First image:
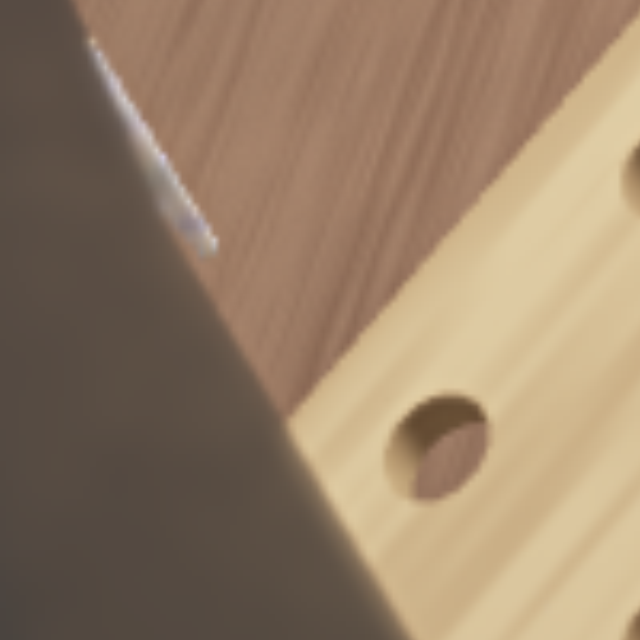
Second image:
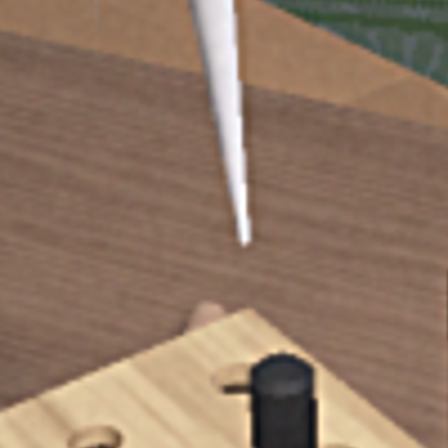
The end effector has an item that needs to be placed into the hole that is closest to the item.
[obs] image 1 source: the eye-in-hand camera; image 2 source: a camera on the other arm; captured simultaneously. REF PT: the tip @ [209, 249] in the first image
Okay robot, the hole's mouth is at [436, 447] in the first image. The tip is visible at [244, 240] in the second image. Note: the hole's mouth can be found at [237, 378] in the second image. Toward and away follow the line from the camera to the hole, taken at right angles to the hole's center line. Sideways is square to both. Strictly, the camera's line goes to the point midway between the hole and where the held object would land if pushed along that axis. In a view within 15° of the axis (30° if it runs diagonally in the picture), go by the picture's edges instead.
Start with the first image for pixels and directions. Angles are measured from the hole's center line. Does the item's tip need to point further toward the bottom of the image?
No
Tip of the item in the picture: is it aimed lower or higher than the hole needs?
lower
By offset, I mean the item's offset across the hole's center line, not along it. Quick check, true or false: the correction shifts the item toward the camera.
True
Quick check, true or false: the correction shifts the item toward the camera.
True
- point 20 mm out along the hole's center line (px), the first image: [273, 284]
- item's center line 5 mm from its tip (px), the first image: [176, 205]
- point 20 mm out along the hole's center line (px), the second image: [230, 268]
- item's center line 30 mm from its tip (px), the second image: [220, 69]
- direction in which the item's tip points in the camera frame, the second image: [0.04, 0.65, 0.75]
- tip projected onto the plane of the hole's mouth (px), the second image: [251, 367]
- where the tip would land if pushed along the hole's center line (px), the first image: [396, 436]
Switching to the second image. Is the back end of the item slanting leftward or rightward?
It slants leftward.
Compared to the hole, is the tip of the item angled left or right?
Right.
